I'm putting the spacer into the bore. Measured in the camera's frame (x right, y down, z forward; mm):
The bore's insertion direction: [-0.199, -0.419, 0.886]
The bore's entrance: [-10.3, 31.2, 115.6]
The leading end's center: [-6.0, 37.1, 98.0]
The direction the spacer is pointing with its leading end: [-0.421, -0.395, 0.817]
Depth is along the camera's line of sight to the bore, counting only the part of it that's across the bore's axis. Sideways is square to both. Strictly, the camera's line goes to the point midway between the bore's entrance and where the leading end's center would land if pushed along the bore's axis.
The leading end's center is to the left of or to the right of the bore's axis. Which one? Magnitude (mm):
right, 0.7 mm
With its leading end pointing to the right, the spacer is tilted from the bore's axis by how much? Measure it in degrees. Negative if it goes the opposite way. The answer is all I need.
-13
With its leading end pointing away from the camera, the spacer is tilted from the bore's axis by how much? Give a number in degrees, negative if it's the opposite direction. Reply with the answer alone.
-2
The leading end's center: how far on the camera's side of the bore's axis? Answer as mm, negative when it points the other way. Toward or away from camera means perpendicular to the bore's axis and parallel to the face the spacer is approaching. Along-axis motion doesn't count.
2.1
